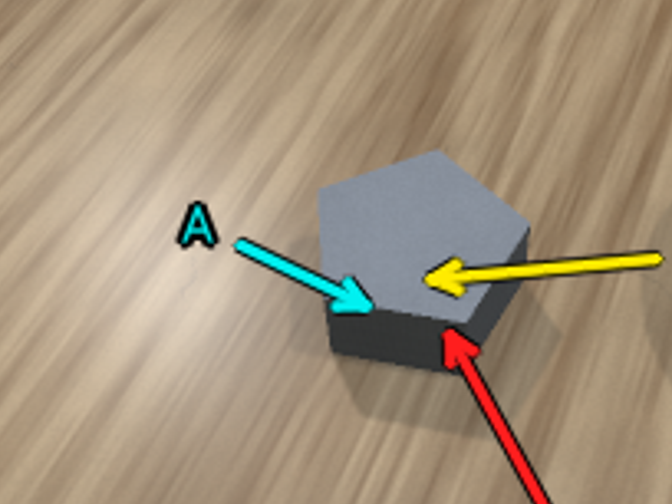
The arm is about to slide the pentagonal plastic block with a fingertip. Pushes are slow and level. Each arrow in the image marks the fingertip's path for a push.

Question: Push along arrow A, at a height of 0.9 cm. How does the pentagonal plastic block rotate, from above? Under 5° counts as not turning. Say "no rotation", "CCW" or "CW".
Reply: CCW
